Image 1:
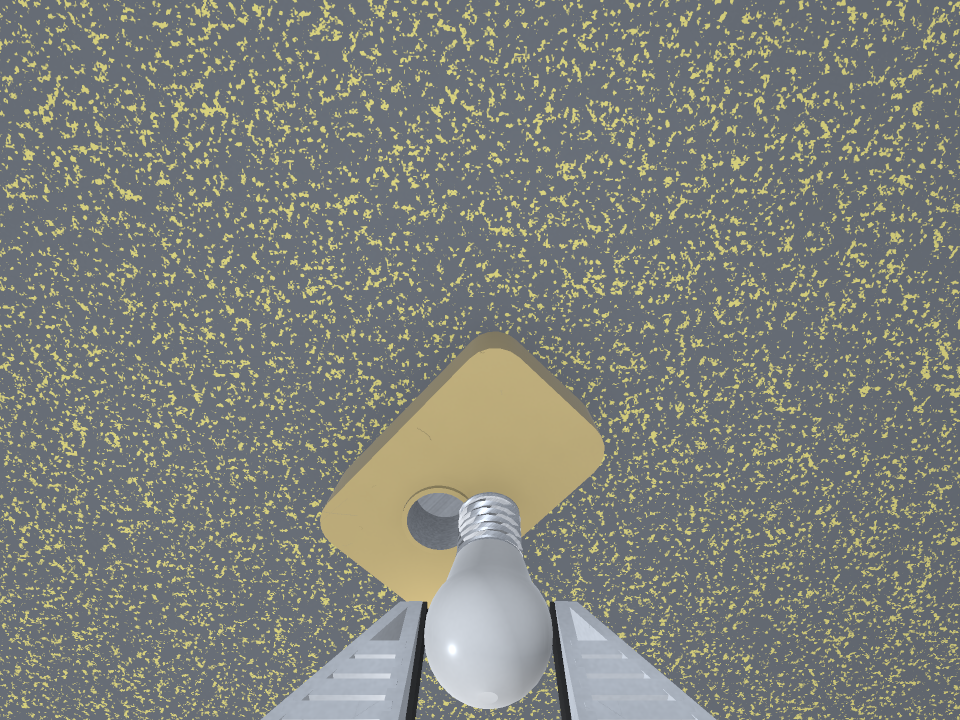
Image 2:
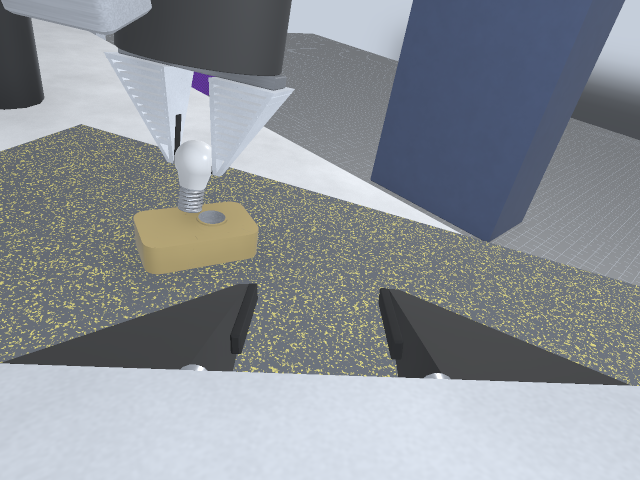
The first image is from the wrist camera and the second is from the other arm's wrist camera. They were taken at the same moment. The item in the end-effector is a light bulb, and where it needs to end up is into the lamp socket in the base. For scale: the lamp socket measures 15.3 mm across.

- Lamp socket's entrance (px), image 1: (439, 521)
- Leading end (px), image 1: (489, 513)
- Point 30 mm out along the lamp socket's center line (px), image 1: (423, 617)
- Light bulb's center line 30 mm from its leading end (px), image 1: (488, 638)
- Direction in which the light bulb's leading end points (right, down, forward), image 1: [0.01, -0.46, 0.89]
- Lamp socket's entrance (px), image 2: (212, 217)
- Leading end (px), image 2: (189, 209)
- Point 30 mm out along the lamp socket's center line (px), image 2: (213, 170)
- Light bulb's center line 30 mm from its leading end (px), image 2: (196, 158)
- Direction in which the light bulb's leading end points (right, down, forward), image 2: [-0.22, 0.91, 0.35]
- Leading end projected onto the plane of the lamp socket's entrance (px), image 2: (189, 214)
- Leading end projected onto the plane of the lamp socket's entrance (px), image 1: (489, 504)

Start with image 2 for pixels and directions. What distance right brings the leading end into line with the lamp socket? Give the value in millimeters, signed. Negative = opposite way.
+12.6

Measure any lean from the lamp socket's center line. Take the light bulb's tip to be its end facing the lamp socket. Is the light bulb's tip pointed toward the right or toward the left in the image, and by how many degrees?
Toward the left, 6°

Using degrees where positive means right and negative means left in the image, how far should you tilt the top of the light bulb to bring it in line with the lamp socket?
-6°

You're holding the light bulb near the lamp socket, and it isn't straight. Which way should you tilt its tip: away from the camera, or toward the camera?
away

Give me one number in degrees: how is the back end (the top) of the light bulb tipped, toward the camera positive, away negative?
-10°

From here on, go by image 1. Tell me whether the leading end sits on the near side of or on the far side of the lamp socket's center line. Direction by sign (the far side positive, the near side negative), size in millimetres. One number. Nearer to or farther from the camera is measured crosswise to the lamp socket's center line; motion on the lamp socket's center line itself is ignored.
-5.6
